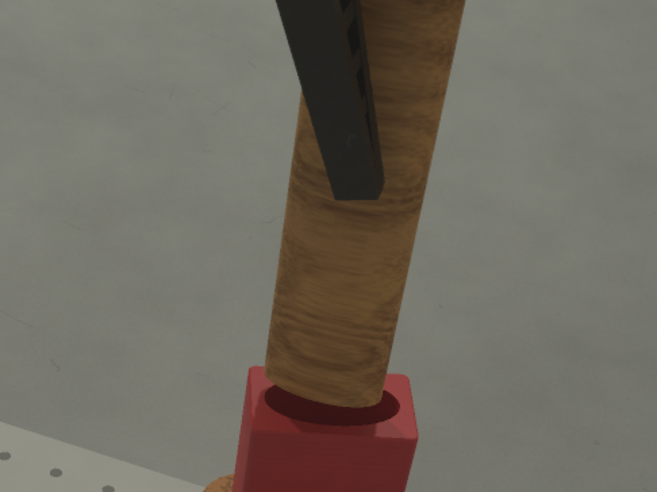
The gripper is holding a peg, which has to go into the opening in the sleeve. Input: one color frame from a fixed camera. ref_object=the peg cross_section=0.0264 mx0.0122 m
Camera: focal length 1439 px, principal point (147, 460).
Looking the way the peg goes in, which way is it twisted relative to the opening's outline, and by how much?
Clockwise, 19°
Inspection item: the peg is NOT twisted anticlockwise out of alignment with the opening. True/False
True
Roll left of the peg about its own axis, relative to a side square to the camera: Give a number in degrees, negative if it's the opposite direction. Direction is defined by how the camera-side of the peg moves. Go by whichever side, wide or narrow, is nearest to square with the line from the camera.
+9
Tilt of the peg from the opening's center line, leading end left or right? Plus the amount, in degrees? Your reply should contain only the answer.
1° right
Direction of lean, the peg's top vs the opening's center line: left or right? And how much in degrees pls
1° left
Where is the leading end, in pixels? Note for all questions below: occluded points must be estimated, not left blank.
(322, 383)
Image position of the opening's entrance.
(332, 401)
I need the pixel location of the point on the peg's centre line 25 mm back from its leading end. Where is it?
(337, 292)
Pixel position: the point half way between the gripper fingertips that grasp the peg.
(371, 167)
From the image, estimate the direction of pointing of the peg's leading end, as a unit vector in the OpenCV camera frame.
[-0.05, 0.72, 0.70]
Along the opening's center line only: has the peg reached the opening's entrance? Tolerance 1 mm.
no
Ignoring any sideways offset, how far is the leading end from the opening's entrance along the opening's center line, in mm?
4.8 mm
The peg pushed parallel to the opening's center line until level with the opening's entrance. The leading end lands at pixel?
(319, 400)
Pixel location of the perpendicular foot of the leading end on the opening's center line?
(335, 385)
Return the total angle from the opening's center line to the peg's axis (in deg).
1
